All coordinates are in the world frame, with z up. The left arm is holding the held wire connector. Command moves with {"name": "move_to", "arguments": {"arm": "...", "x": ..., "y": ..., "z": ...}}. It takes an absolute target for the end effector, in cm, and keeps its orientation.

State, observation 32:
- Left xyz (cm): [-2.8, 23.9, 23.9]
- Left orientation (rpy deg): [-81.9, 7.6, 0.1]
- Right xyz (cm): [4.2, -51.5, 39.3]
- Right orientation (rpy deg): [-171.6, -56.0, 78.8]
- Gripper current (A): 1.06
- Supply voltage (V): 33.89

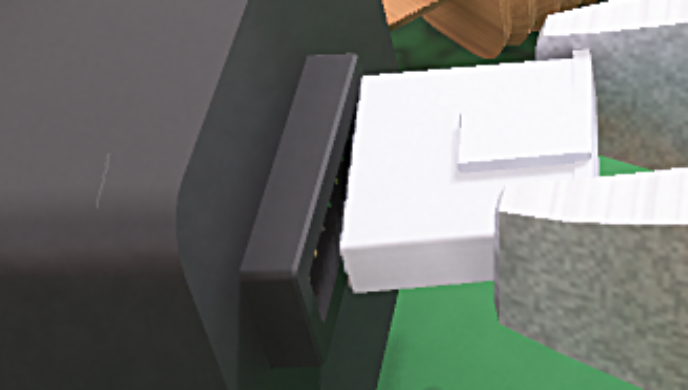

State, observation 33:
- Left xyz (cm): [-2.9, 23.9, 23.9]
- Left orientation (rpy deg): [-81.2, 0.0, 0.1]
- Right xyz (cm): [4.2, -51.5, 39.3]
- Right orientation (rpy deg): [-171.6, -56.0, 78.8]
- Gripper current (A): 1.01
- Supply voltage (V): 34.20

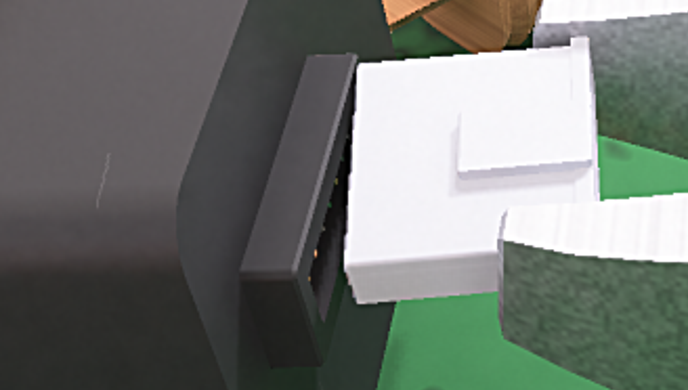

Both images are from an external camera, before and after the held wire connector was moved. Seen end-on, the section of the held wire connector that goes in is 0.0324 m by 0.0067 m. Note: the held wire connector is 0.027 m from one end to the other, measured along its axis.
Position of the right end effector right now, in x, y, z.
[4.2, -51.5, 39.3]
